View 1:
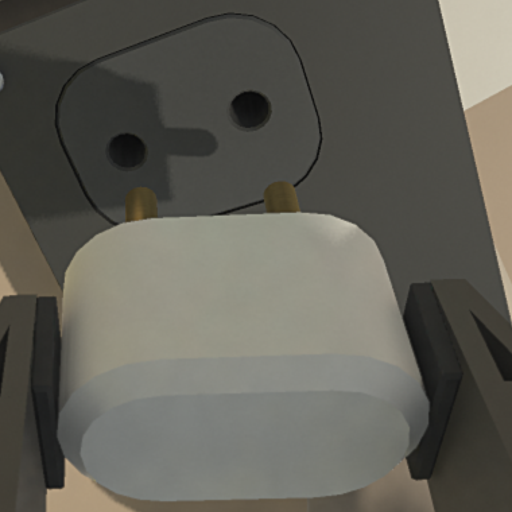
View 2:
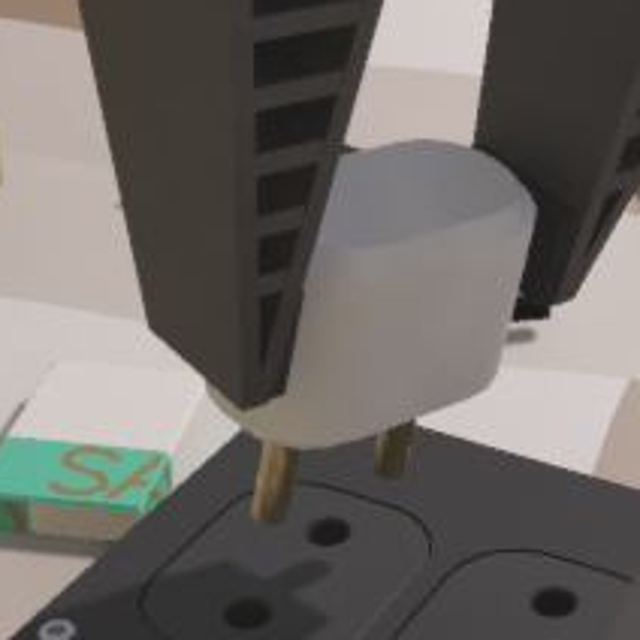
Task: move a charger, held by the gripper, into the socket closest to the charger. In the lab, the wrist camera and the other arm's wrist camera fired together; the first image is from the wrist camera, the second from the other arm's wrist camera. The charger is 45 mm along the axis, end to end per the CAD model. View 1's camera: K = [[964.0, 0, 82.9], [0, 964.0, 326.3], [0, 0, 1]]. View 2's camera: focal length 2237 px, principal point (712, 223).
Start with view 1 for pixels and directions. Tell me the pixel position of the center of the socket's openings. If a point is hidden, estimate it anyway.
(186, 131)
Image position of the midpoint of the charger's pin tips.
(209, 194)
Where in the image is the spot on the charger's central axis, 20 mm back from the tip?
(222, 291)
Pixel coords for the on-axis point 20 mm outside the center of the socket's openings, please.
(178, 196)
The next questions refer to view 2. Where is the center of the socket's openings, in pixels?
(289, 571)
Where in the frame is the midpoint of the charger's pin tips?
(329, 493)
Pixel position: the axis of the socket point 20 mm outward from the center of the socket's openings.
(284, 441)
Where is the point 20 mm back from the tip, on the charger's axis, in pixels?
(356, 364)
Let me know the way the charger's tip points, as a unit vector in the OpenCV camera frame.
[-0.25, 0.84, 0.48]
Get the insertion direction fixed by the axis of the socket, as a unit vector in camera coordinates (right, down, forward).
[-0.06, 0.88, 0.48]
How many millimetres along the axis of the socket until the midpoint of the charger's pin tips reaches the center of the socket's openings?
12 mm
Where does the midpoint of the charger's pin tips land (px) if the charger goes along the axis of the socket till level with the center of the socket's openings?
(331, 571)
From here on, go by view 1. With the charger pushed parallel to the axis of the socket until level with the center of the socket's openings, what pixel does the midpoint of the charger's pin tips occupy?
(212, 155)
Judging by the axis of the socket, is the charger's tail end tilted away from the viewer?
yes
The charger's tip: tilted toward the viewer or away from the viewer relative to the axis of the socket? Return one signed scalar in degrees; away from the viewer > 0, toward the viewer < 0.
-8
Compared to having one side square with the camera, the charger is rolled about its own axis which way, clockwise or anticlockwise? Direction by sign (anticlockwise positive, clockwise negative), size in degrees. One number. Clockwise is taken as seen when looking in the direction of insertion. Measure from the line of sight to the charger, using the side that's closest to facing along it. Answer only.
-8
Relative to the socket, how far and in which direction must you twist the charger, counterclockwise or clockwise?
Twist it 21° counterclockwise.
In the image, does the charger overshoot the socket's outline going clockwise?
Yes.
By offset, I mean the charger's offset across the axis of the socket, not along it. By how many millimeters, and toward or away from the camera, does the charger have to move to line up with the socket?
4 mm toward the camera.
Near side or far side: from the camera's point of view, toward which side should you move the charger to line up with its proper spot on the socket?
Near side
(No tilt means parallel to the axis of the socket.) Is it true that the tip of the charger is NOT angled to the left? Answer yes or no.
no
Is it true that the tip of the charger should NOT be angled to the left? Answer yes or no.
yes
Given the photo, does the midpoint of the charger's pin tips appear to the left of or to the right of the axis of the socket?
right
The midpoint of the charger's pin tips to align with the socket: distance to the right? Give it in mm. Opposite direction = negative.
-4
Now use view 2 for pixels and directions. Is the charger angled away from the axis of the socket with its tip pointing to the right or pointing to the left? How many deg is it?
10° left
